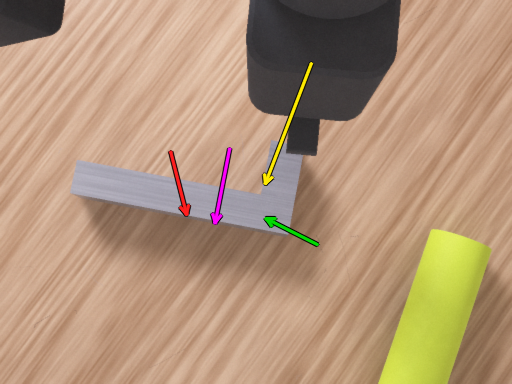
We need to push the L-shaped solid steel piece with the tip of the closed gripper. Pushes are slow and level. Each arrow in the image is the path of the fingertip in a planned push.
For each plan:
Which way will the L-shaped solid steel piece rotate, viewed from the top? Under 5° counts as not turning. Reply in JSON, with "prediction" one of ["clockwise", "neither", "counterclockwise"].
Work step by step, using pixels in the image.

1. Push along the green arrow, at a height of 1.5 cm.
Center of mass: (204, 194)
Path: (317, 244) to (266, 218)
Looking along the push, its line passes 0.3 cm right of the center of mass.
That leaves almost no lever to turn it.
Answer: {"prediction": "neither"}
